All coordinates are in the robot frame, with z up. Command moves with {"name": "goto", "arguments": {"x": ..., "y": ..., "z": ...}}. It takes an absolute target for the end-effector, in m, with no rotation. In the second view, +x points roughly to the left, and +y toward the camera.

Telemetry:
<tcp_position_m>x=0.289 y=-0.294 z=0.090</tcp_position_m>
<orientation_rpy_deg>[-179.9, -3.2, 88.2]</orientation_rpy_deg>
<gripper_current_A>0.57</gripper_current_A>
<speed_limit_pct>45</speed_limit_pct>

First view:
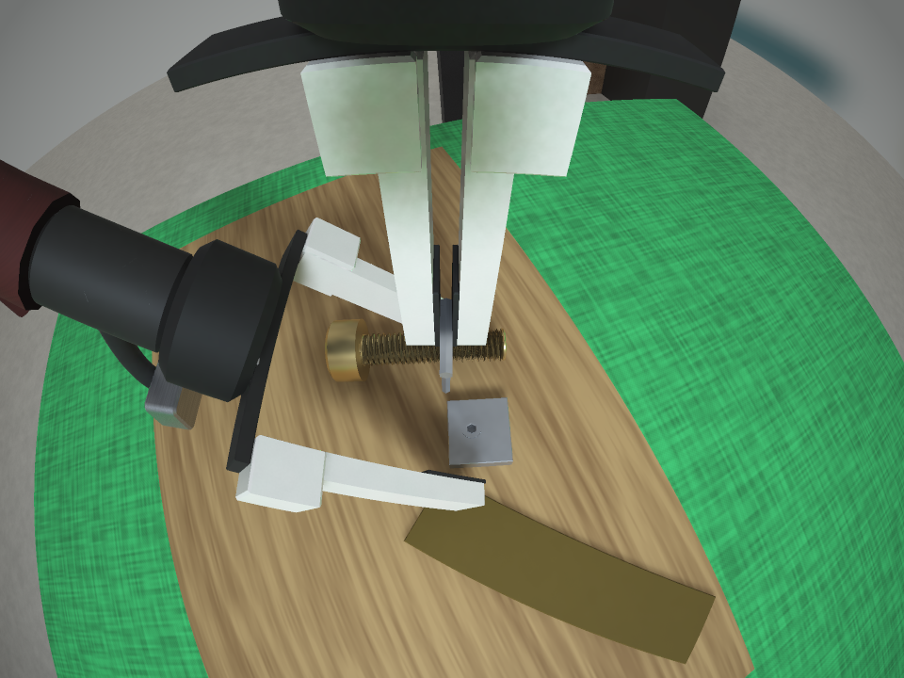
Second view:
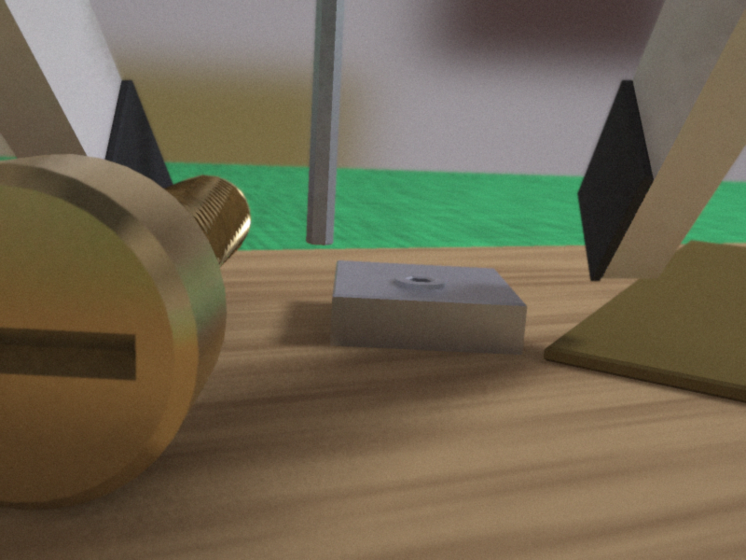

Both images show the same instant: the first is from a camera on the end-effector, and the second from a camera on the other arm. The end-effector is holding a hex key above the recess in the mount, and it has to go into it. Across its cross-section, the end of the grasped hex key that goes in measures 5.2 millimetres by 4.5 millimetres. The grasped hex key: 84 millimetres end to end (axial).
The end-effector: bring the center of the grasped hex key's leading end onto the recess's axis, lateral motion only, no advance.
{"name": "goto", "arguments": {"x": 0.268, "y": -0.307, "z": 0.090}}
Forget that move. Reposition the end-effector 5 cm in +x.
{"name": "goto", "arguments": {"x": 0.339, "y": -0.294, "z": 0.090}}
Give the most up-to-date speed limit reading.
45%
